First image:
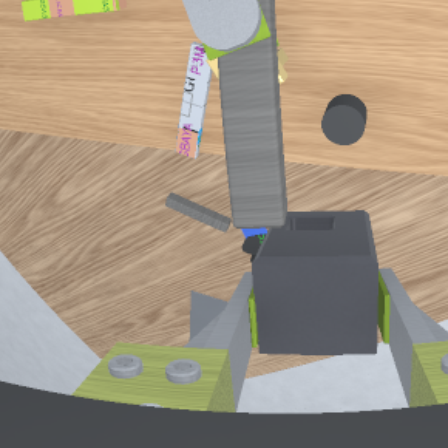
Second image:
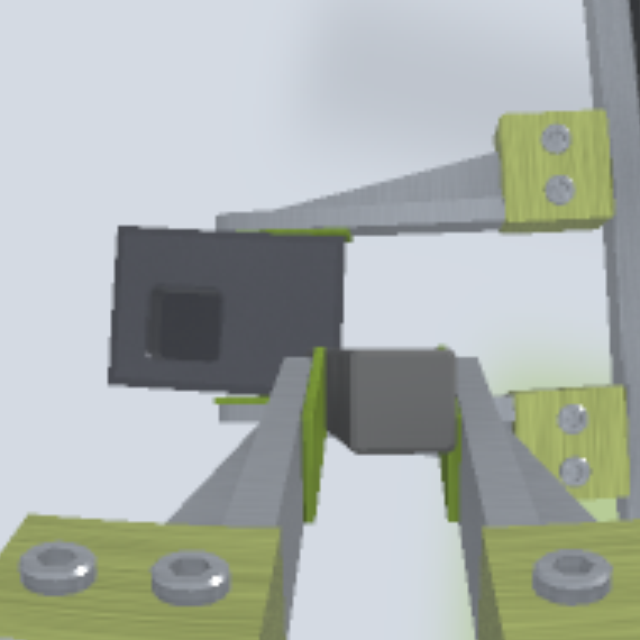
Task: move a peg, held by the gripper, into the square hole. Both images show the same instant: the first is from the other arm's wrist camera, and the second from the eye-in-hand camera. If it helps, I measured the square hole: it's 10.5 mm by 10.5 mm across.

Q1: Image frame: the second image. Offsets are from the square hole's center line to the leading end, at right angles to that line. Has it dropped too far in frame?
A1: Yes
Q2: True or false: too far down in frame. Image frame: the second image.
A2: True
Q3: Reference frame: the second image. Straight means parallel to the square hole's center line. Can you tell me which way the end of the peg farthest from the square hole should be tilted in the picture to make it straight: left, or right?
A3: Left
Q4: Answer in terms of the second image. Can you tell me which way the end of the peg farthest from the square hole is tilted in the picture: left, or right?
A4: Right
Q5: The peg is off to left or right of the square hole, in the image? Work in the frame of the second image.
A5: Right
